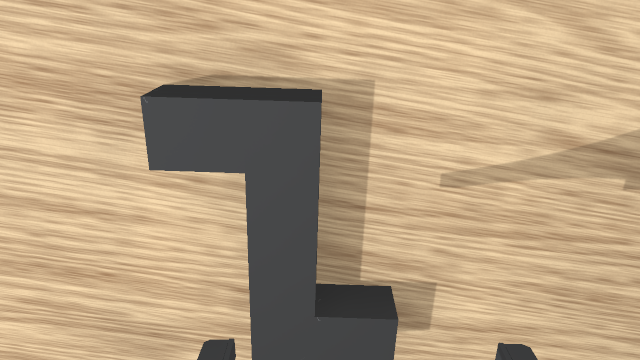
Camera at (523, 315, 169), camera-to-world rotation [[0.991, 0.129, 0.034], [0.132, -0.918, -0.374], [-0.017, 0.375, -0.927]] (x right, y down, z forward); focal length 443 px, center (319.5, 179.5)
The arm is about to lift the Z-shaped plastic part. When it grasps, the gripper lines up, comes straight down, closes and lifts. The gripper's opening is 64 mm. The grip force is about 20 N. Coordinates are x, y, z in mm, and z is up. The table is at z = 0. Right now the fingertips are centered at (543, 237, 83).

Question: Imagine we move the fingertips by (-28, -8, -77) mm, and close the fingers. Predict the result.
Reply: It's held firmly, and lifts cleanly.

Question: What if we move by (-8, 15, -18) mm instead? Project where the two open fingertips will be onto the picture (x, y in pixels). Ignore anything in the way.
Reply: (221, 252) and (457, 255)
